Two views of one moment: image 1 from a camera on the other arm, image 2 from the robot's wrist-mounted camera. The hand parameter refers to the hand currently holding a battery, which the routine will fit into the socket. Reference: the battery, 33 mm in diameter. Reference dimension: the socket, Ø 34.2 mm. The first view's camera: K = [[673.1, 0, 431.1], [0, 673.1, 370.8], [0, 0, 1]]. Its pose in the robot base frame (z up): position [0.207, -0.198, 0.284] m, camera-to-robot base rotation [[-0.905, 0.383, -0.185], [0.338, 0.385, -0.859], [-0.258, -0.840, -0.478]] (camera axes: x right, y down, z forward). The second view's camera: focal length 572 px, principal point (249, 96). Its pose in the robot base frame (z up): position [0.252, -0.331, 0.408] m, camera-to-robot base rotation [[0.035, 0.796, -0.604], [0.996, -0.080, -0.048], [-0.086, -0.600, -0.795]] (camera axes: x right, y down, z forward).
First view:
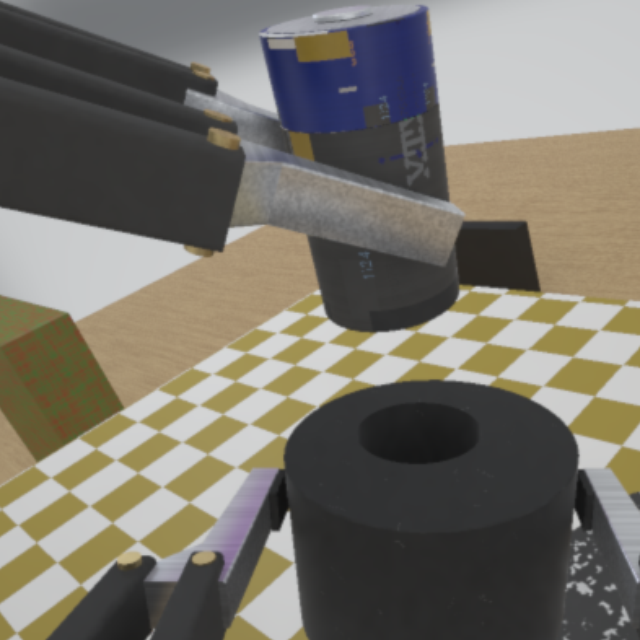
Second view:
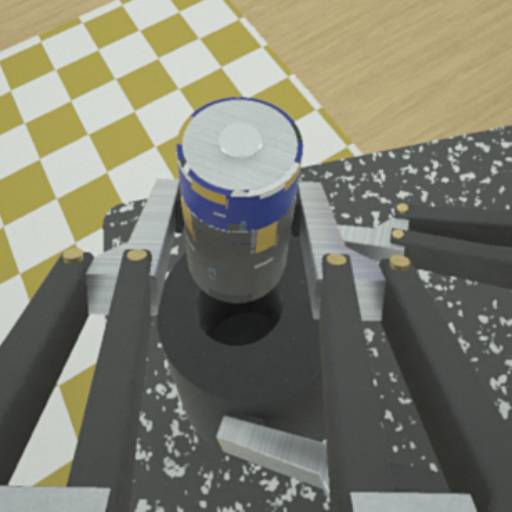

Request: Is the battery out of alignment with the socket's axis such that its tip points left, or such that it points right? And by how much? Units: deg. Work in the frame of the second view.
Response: Left, 5°
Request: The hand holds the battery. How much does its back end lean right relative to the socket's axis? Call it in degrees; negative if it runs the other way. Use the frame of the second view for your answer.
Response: 5
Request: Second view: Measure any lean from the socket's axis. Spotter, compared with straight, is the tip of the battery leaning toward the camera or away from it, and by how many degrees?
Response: Away from the camera, 10°
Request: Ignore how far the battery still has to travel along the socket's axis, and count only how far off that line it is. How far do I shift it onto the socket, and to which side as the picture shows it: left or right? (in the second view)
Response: 2.2 mm to the left
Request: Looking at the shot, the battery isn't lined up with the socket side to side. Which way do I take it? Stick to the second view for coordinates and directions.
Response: Left
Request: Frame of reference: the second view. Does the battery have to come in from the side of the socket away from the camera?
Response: No
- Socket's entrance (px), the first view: (419, 430)
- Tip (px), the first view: (392, 298)
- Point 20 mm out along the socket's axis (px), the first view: (417, 363)
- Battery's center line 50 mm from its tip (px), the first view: (354, 78)
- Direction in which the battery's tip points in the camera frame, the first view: [0.12, 0.82, 0.55]
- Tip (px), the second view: (237, 255)
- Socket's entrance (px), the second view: (239, 304)
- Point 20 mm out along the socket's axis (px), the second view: (233, 273)
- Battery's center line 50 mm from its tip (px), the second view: (239, 167)
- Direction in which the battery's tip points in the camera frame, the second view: [-0.03, 0.68, 0.73]
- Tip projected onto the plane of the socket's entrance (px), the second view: (248, 321)
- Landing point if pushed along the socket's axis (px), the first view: (396, 441)
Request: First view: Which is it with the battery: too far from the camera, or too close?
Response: Too close to the camera, 5.5 mm.
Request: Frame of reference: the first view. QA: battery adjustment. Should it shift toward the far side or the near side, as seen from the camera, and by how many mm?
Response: Far side, 5.5 mm
